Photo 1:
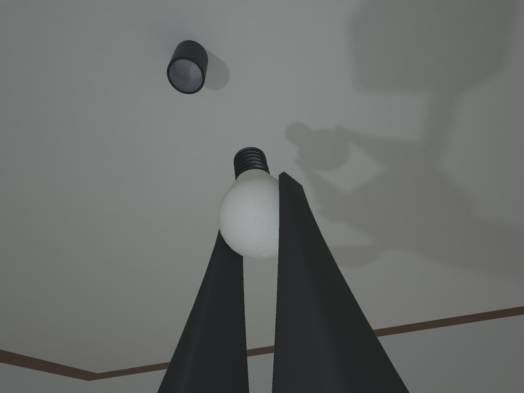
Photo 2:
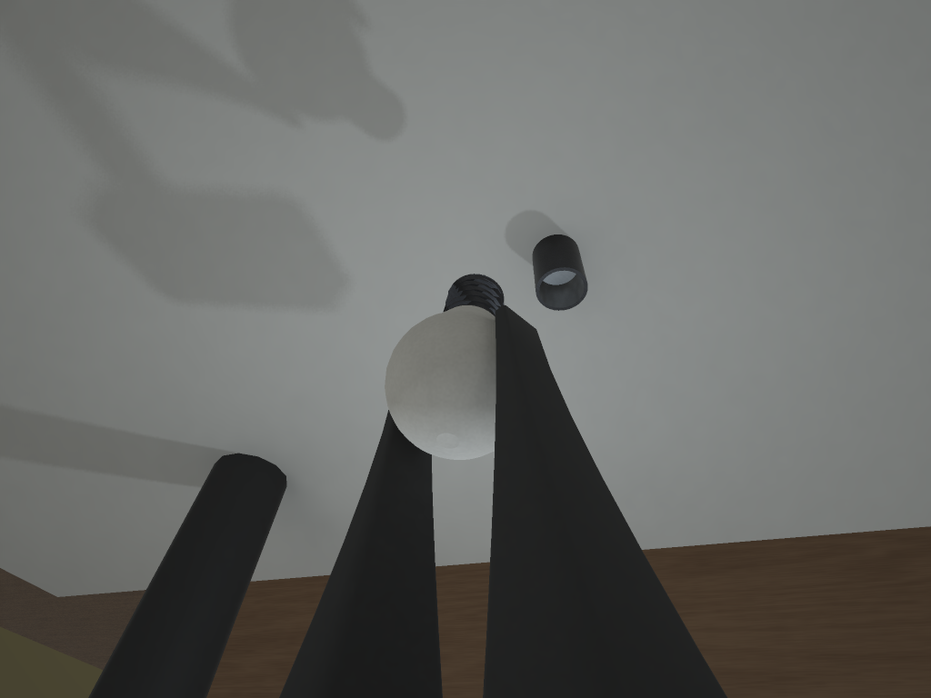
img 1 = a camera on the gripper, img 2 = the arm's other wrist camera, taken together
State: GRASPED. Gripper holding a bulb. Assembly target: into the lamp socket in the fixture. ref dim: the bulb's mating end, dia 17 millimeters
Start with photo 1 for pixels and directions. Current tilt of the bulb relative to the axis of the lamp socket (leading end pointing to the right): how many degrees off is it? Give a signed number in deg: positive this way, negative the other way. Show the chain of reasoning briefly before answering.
Leading end at (249, 159)
50 mm back along its center line: (263, 242)
If it were straight, that would be at (254, 241)
The difference has a component of 9.6 px to the right
At about 2.55 px/mm, that's 9.6 / 2.55 = 3.8 mm
Its back end leans asin(3.8 / 50) = 4° that way, so its leading end points to the left
Answer: -4

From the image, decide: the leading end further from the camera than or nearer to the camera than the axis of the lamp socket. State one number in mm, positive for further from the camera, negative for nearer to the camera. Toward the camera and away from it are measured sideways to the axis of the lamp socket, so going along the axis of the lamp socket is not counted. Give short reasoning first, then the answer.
Photo 1: leading end at (249, 159), lamp socket at (186, 76)
Photo 2: leading end at (476, 297), lamp socket at (561, 289)
Let g be the gap along the axis, d the offset away from photo 1's camera, and s the offset to the right in photo 1
s ≈ 36.9 mm
In photo 1 it looks 24.5 mm out along the axis: 0.41 g + 0.88 d - 0.25 s = 24.5
In photo 2 it looks -2.7 mm out along the axis: 0.56 g - 0.73 d - 0.38 s = -2.7
Solving: g = 43.7 mm, d = 18.0 mm
Answer: 18.0

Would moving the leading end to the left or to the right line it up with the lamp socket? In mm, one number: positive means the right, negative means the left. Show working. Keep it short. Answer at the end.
Leading end at (249, 159), lamp socket at (186, 76)
Gap along the axis ≈ 43.8 mm
Pushed straight in, it lands at (246, 115)
Its miss has a component of 64.0 px to the right
Scale that way ≈ 1.74 px/mm
Offset = 64.0 / 1.74 = 36.8 mm
Answer: -36.8

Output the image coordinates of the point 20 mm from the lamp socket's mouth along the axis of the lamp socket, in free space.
(181, 92)

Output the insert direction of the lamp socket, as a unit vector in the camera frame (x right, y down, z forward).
[-0.06, -0.72, 0.69]

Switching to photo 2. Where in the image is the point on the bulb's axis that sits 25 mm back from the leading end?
(465, 350)

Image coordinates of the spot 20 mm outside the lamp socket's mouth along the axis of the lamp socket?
(567, 320)

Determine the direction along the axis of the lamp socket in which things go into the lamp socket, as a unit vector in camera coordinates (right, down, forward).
[0.06, -0.65, 0.75]

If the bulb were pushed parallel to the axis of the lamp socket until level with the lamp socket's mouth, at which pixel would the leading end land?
(480, 229)

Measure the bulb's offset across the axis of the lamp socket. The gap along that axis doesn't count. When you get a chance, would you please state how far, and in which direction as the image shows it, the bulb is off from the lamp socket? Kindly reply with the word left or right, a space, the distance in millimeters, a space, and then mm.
left 28.6 mm
